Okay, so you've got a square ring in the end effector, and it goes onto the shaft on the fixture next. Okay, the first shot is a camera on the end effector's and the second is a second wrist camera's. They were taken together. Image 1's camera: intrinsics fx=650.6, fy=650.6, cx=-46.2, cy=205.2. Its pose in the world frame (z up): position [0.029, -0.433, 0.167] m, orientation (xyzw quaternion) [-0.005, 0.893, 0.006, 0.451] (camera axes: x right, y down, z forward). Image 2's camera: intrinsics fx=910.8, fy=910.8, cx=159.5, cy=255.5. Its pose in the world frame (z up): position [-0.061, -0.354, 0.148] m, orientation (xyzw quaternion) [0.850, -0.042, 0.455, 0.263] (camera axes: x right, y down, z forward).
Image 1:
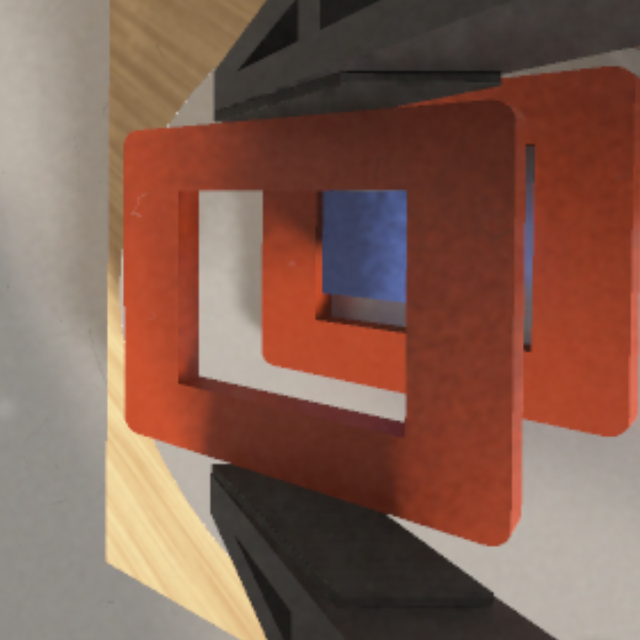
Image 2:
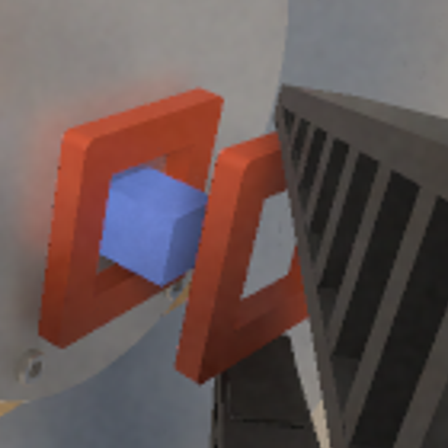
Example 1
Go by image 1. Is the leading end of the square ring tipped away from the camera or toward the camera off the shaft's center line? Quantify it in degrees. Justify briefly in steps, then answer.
Leading end at (296, 294)
10 mm back along its center line: (256, 305)
If it were straight, that would be at (249, 302)
The difference has a component of 6.0 px toward the camera
At about 9.01 px/mm, that's 6.0 / 9.01 = 0.7 mm
Its tail end leans asin(0.7 / 10) = 4° that way, so its leading end points away from the camera
Final answer: away, 4°
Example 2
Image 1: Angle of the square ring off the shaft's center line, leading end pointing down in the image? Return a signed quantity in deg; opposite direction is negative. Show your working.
Leading end at (296, 294)
10 mm back along its center line: (256, 305)
If it were straight, that would be at (249, 302)
The difference has a component of 3.1 px down in the image
At about 9.78 px/mm, that's 3.1 / 9.78 = 0.3 mm
Its tail end leans asin(0.3 / 10) = 2° that way, so its leading end points up in the image
Final answer: -2
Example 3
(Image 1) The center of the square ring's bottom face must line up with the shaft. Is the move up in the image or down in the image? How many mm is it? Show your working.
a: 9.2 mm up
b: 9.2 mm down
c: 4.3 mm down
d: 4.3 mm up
Leading end at (296, 294), shaft at (379, 245)
Gap along the axis ≈ 11.6 mm
Pushed straight on, it lands at (342, 286)
Its miss has a component of 35.5 px down in the image
Scale that way ≈ 8.35 px/mm
Offset = 35.5 / 8.35 = 4.3 mm
Final answer: d
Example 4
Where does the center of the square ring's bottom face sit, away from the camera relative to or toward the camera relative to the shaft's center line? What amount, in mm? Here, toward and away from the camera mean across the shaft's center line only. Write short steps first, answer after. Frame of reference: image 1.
Image 1: leading end at (296, 294), shaft at (379, 245)
Image 2: leading end at (265, 234), shaft at (189, 242)
Let g be the gap along the axis, d the offset away from image 1's camera, and s the offset downward in image 1
s ≈ 4.2 mm
In image 1 it looks 8.8 mm out along the axis: 0.35 g + 0.93 d - 0.06 s = 8.8
In image 2 it looks 10.8 mm out along the axis: 0.9 g + 0.3 d - 0.3 s = 10.8
Solving: g = 11.6 mm, d = 5.4 mm
Final answer: away, 5.4 mm
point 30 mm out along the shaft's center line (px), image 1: (244, 259)
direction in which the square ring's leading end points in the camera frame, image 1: [0.76, -0.02, 0.65]
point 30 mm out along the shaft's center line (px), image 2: (343, 318)
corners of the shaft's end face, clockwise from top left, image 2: (174, 219), (217, 198), (203, 262), (161, 286)
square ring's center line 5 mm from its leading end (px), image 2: (289, 247)
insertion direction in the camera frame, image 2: [-0.80, -0.41, 0.45]
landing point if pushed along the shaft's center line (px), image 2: (208, 208)
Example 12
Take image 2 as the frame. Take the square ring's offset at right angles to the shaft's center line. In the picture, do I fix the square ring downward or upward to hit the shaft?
Fix it downward in the picture.
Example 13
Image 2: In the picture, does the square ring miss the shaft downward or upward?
It misses upward in the picture.
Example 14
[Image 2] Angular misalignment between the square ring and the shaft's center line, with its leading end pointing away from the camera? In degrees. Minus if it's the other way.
+4
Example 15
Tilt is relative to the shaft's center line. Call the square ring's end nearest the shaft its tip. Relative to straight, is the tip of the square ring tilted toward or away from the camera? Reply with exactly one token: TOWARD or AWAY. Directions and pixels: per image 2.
AWAY
